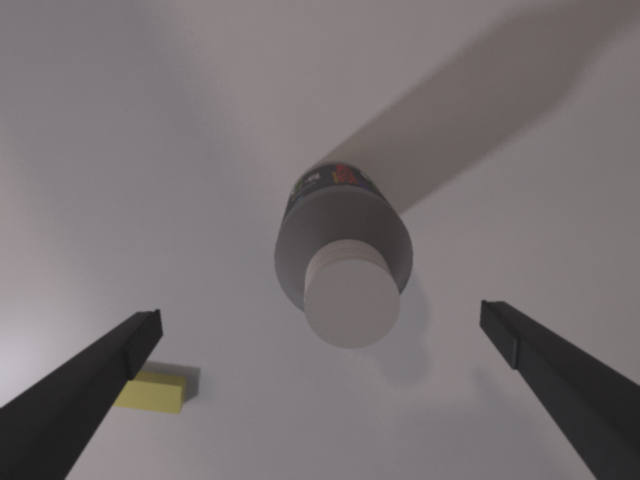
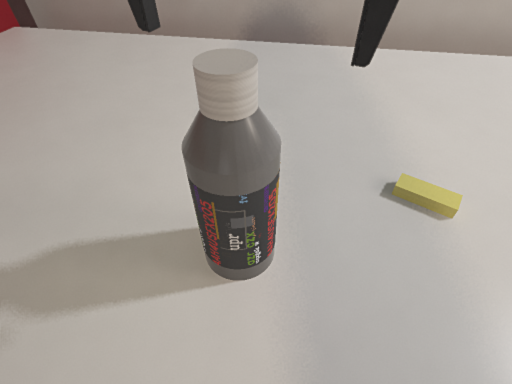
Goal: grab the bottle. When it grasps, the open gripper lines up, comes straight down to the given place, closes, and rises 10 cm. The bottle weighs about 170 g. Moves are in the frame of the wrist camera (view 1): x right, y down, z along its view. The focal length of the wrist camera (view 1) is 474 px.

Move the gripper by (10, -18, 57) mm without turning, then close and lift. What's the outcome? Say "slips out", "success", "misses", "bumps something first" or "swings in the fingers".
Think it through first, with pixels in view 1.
Open fingertips: (234, 251) and (455, 244)
Their height above the table: 89 mm
Way in: clear.
The fingers overlap it by 51 mm from their tips.
Width at the pads: 51 mm
Once gripped, the pads press on it head-on.
Weight: about 170 g
Center of mass: (338, 233), 2 mm horizontally from the middle of where it's gripped
The pads can hold that.
Answer: success

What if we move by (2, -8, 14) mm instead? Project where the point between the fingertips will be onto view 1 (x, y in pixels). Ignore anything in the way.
(326, 284)

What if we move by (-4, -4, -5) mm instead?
(305, 304)

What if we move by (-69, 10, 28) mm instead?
(114, 333)

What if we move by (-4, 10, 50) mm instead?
(309, 320)
